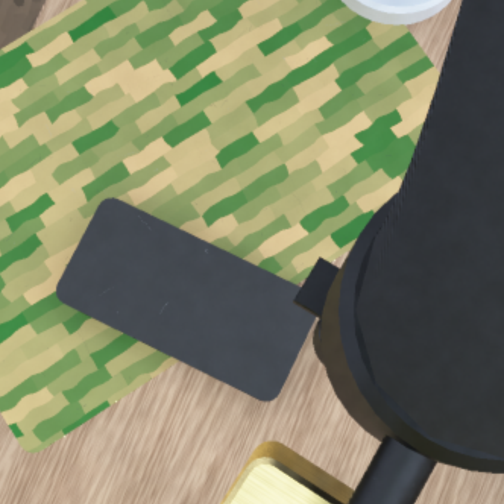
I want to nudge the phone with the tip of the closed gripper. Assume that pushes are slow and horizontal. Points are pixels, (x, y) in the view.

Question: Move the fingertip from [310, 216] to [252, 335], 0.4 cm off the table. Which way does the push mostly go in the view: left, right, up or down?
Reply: down

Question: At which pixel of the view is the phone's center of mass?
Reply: [188, 298]

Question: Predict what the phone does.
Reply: It slides, and turns clockwise by about 25° (seen from above).
